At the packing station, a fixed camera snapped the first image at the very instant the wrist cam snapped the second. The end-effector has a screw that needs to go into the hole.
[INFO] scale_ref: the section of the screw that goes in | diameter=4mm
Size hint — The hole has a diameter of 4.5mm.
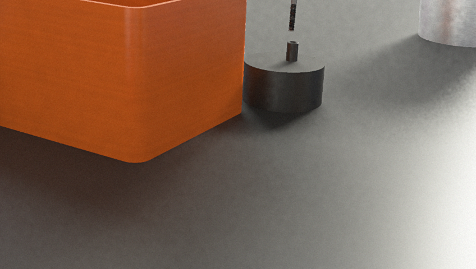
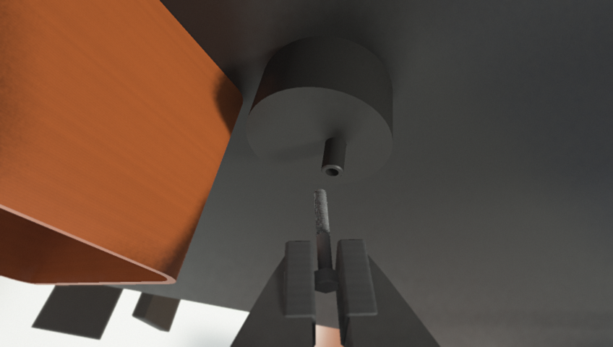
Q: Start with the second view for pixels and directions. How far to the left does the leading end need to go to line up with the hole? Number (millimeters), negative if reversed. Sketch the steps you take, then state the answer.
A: Leading end at (320, 192), hole at (332, 172)
Gap along the axis ≈ 7.6 mm
Pushed straight in, it lands at (322, 173)
Its miss has a component of 8.9 px to the left
Scale that way ≈ 2.99 px/mm
Offset = 8.9 / 2.99 = 3.0 mm
Final answer: -3.0
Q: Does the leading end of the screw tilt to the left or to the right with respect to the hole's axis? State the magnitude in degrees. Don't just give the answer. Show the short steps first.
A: Leading end at (320, 192)
30 mm back along its center line: (326, 279)
If it were straight, that would be at (306, 286)
The difference has a component of 18.4 px to the right
At about 3.8 px/mm, that's 18.4 / 3.8 = 4.8 mm
Its tail end leans asin(4.8 / 30) = 9° that way, so its leading end points to the left
Final answer: 9 degrees left
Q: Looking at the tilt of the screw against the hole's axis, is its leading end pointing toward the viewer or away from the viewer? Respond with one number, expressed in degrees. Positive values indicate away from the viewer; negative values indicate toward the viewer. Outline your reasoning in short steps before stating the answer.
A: If it were straight, the screw would be seen about 59° from end-on
It's seen about 47° from end-on
Its tail end leans 59 - 47 = 12° toward the viewer, so its leading end points away from the viewer
Final answer: 12
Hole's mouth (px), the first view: (292, 42)
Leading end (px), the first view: (291, 31)
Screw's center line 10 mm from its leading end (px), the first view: (292, 15)
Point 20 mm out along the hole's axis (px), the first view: (295, 11)
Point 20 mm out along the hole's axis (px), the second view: (325, 227)
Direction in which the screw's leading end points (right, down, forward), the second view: [-0.02, -0.69, 0.72]
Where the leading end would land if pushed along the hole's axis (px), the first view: (290, 42)
